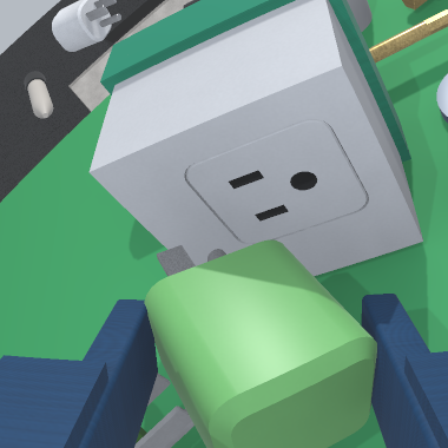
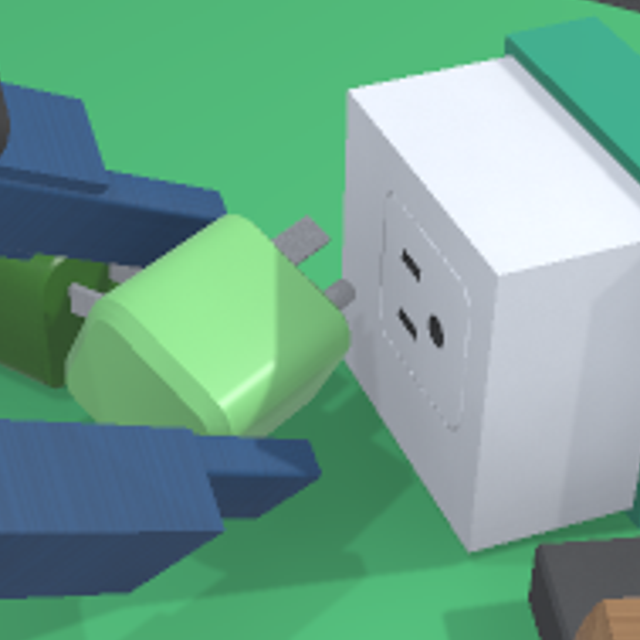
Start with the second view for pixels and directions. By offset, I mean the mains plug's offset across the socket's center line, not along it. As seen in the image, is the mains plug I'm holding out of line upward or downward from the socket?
upward
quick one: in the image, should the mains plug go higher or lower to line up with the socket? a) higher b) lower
b
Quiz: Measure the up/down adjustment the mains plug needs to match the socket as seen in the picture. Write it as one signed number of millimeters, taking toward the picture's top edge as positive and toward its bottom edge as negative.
-11.6 mm
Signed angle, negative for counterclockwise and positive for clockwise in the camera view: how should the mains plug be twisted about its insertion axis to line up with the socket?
-26°
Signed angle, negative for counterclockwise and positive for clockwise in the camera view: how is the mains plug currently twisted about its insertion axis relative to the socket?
26°
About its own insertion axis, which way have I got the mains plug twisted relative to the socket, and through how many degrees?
Clockwise, through 26 degrees.
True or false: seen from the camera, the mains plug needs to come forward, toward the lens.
True
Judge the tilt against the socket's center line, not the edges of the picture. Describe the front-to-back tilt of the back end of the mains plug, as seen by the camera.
Leaning toward the camera
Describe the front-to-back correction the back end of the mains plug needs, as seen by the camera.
Leaning away from the camera
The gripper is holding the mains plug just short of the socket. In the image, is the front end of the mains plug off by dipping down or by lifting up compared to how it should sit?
up
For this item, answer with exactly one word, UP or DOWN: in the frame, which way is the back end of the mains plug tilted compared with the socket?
DOWN
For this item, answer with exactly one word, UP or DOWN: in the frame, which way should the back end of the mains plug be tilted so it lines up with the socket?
UP
